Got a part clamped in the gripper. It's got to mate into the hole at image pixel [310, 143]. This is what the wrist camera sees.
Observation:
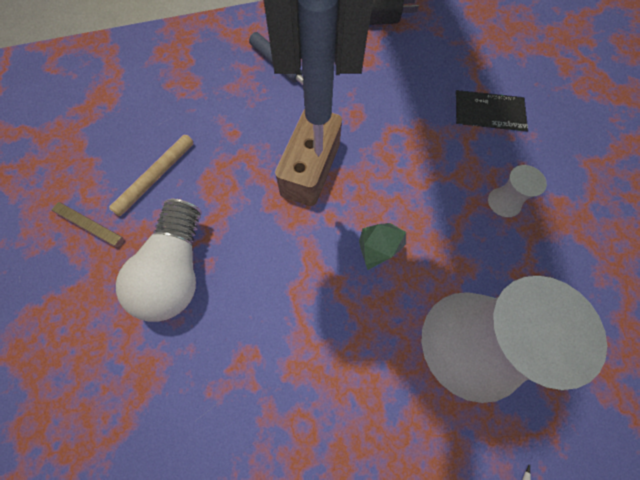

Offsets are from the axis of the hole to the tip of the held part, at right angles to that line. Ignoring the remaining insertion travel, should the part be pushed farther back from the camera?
Yes.
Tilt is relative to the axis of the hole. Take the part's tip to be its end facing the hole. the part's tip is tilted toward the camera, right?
no
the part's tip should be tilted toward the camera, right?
yes
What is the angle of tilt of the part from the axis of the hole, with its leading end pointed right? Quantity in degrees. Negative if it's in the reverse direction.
0
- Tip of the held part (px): (318, 156)
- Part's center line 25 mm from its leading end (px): (318, 132)
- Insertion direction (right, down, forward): [0.00, 0.38, 0.93]
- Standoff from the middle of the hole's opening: 35.3 mm
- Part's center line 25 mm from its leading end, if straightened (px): (318, 128)
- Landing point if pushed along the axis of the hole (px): (318, 186)
